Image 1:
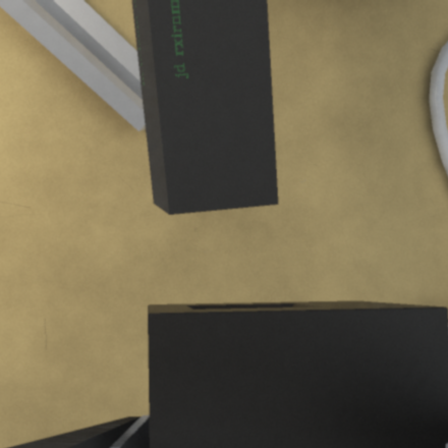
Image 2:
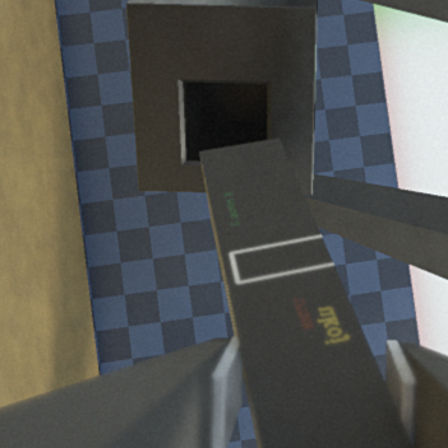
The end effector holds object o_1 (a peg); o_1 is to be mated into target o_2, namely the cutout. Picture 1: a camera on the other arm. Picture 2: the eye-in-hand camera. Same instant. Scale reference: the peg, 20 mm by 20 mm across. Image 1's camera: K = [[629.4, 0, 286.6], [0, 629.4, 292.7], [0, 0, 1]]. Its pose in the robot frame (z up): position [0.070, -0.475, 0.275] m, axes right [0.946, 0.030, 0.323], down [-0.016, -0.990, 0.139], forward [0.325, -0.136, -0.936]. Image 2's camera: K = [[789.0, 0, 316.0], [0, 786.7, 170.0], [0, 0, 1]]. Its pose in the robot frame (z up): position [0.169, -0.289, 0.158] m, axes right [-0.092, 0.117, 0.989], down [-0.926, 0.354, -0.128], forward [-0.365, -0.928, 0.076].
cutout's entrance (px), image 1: [249, 306]
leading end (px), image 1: [212, 204]
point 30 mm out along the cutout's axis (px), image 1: [248, 160]
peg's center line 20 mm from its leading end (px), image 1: [203, 95]
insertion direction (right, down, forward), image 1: [0.01, 1.00, 0.01]
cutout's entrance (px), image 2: [225, 124]
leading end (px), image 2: [244, 180]
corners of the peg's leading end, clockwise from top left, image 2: [199, 151], [279, 138], [287, 206], [211, 220]
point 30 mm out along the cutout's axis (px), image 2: [210, 163]
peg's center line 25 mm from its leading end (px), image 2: [260, 230]
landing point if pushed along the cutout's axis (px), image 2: [251, 152]
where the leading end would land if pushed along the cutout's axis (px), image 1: [214, 308]
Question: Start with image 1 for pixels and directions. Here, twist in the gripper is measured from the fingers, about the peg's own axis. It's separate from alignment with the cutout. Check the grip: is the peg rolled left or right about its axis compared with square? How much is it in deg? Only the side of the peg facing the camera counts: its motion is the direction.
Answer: 5.9° right
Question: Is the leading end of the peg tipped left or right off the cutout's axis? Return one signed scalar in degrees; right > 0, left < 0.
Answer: 3.5
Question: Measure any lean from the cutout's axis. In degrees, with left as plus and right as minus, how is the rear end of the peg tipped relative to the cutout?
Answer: +3.5°
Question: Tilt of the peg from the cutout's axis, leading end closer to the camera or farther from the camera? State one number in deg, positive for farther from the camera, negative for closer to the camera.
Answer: 14.1
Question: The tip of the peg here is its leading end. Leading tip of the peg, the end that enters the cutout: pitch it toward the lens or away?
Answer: Toward the lens
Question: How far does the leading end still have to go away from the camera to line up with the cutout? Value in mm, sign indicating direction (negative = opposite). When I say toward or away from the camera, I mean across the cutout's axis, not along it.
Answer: 8
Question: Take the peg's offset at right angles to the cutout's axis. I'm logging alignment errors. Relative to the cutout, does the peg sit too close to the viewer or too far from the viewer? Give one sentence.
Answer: It sits too close to the viewer.
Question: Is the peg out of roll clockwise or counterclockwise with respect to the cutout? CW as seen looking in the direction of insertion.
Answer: counterclockwise
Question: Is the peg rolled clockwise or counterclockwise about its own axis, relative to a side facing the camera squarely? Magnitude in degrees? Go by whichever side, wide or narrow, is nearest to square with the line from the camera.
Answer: 12.4° counterclockwise
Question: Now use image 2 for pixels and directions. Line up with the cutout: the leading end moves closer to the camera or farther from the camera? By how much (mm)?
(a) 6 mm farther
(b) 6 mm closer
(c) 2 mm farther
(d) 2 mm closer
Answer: b
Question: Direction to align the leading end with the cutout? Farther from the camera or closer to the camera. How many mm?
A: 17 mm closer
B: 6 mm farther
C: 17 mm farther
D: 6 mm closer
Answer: D
